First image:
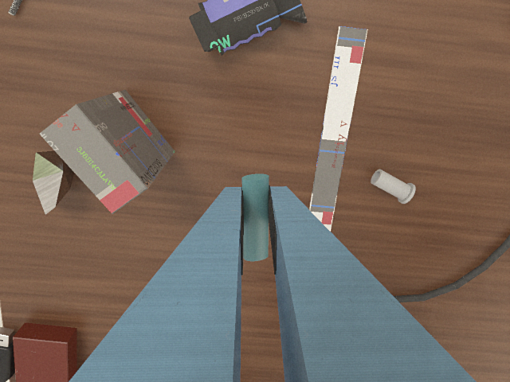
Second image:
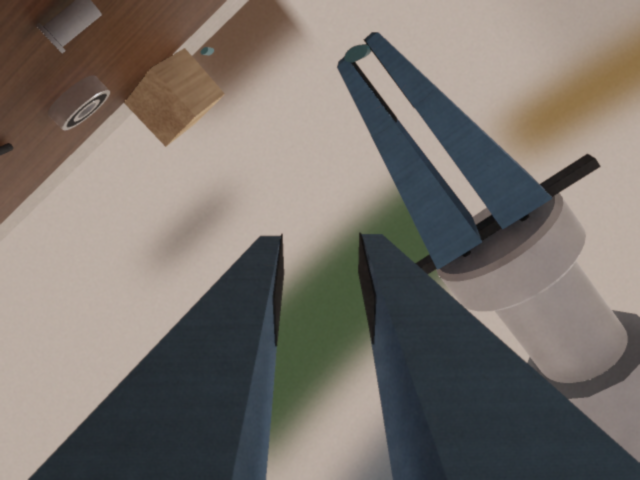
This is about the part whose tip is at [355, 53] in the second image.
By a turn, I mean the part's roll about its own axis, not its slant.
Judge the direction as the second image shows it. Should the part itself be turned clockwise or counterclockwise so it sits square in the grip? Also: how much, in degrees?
14.4 degrees counterclockwise
